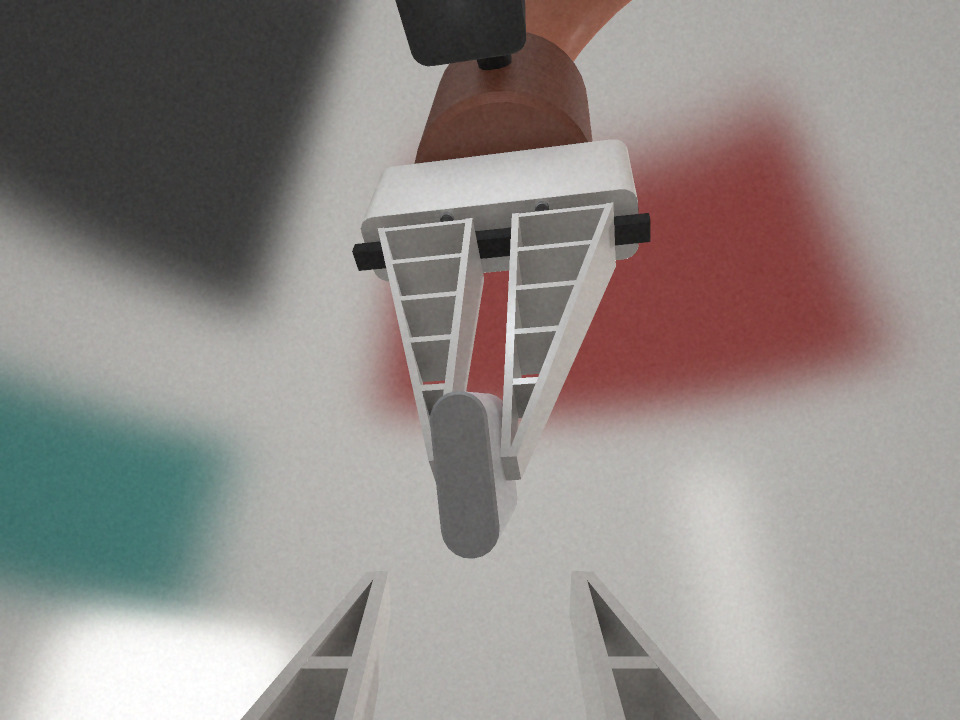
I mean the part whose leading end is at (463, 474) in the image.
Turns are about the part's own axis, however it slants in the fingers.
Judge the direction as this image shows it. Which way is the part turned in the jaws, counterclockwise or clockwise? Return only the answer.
counterclockwise
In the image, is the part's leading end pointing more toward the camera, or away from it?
toward
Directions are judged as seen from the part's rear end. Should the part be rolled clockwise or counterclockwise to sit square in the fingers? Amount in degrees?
2.6 deg counterclockwise
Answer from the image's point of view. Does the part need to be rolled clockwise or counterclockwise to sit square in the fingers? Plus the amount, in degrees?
2.6 deg clockwise
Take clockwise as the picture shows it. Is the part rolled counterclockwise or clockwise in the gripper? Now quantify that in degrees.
2.6 deg counterclockwise
